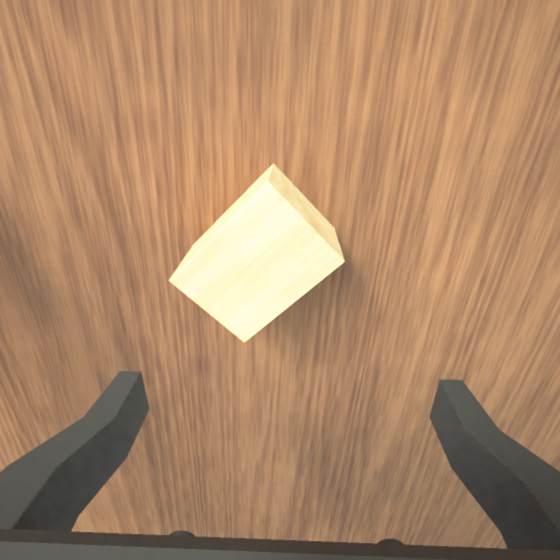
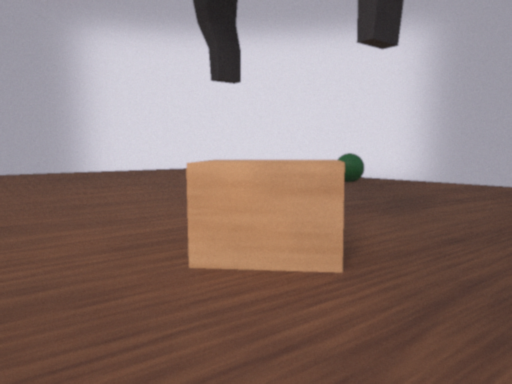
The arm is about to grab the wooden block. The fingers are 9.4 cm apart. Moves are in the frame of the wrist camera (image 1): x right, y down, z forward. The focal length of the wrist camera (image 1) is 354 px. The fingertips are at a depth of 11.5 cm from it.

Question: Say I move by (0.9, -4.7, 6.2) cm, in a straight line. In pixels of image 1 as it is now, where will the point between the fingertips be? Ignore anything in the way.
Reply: (302, 260)

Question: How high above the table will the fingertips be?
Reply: 0.8 cm

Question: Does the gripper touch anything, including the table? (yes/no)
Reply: yes

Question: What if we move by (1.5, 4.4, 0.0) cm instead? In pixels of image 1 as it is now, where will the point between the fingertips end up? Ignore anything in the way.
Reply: (332, 529)

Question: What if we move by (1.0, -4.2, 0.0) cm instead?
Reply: (318, 267)

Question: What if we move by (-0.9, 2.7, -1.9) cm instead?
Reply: (256, 516)

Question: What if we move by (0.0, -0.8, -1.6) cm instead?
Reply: (289, 386)
